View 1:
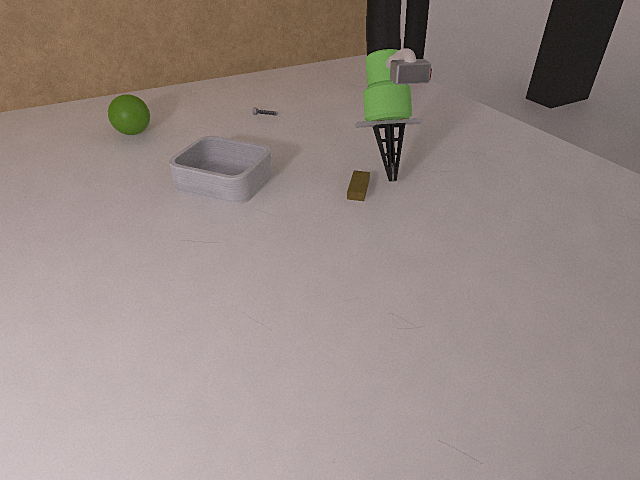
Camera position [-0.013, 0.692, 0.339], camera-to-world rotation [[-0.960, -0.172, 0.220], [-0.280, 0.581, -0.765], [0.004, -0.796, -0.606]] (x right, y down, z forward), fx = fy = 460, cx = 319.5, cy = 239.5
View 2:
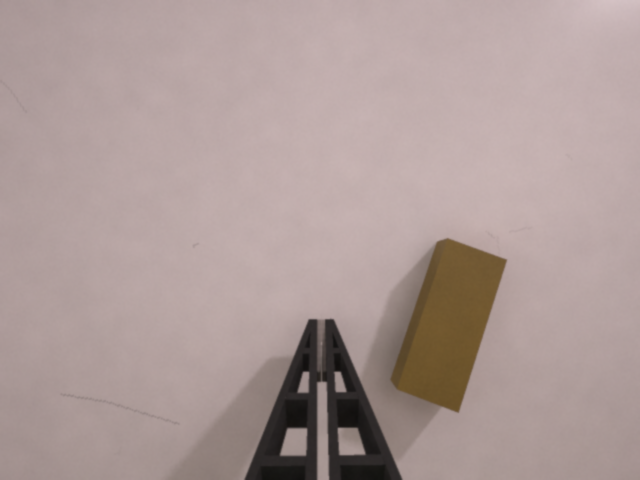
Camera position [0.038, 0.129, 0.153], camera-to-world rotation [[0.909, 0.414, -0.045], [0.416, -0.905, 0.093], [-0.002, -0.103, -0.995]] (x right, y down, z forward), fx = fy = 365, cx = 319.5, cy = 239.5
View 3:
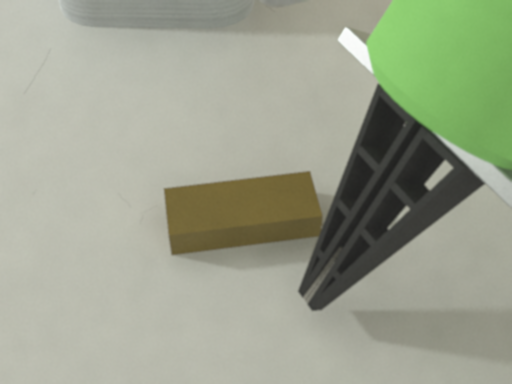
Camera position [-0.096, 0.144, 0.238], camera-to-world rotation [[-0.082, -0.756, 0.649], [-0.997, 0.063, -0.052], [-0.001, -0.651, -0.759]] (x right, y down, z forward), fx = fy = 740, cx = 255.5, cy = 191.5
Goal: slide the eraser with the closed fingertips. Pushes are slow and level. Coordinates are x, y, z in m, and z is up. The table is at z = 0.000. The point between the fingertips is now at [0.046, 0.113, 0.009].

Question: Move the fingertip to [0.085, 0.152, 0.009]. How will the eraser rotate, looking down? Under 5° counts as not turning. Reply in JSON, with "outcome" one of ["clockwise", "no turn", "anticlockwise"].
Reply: {"outcome": "clockwise"}

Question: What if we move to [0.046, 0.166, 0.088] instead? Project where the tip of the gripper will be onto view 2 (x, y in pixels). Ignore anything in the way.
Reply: [440, 113]
